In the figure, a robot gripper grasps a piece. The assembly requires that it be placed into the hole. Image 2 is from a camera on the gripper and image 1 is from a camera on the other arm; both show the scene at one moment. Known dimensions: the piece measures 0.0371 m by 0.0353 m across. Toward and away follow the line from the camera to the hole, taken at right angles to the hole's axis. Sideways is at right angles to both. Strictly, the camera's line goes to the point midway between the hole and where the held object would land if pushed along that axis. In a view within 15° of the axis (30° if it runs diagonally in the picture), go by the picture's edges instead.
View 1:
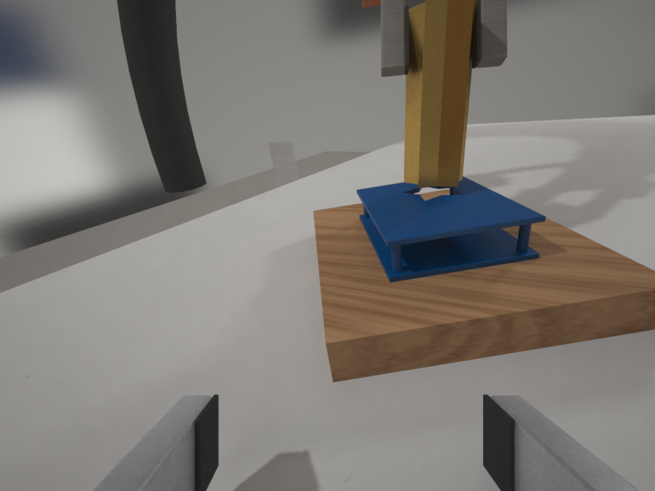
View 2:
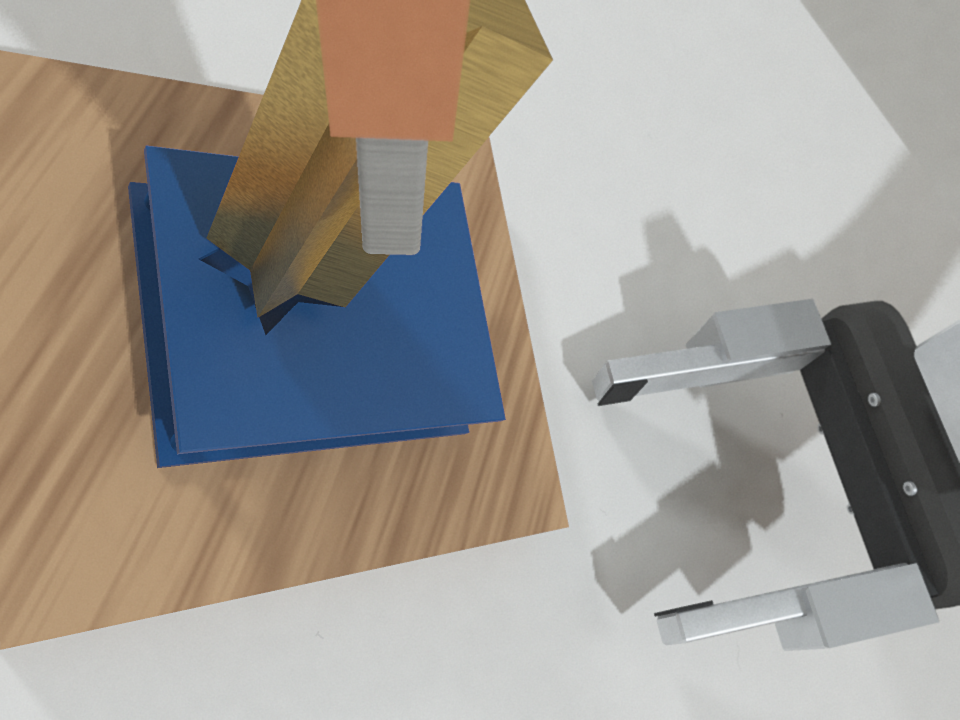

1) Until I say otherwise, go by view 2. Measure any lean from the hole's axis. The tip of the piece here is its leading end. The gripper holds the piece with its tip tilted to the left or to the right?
The tip is tilted to the right.

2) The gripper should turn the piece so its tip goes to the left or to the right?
So the tip goes to the left.

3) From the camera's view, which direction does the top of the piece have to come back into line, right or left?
Right

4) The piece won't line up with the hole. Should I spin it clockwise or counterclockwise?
Spin it 13° counterclockwise.

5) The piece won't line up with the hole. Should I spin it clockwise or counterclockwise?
Spin it 13° counterclockwise.
